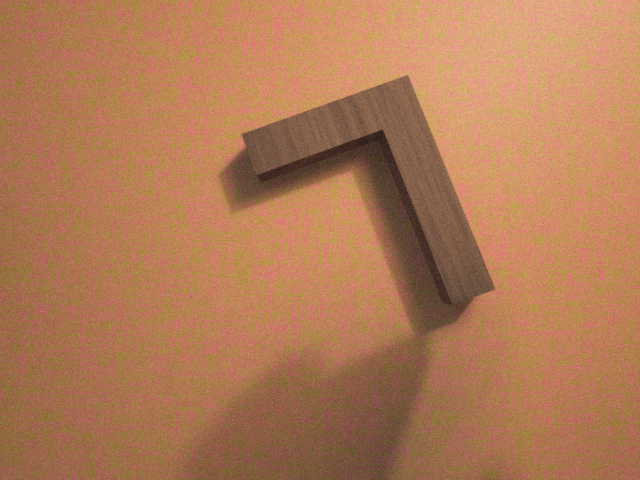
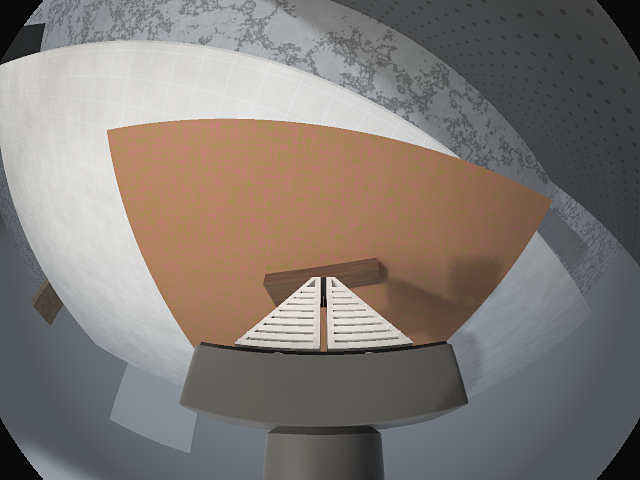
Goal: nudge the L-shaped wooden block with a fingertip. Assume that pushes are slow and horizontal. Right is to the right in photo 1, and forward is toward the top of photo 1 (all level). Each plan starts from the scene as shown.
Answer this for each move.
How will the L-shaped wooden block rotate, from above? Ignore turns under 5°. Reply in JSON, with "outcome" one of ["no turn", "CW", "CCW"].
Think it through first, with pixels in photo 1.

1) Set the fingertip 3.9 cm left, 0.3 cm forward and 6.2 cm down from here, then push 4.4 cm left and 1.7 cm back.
Center of mass: (383, 170)
Path: (475, 169) to (386, 204)
Looking along the push, its line passes 1.6 cm left of the center of mass.
Pushing on the left turns it clockwise.
Answer: {"outcome": "CW"}

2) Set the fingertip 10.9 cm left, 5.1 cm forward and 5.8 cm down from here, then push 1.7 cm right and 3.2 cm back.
Center of mass: (383, 170)
Path: (333, 71) to (368, 133)
Looking along the push, its line passes 0.2 cm left of the center of mass.
That leaves almost no lever to turn it.
Answer: {"outcome": "no turn"}

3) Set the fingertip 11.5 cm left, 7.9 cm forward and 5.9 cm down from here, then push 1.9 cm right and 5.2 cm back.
Center of mass: (383, 170)
Path: (321, 17) to (361, 118)
Looking along the push, its line passes 0.1 cm right of the center of mass.
That leaves almost no lever to turn it.
Answer: {"outcome": "no turn"}
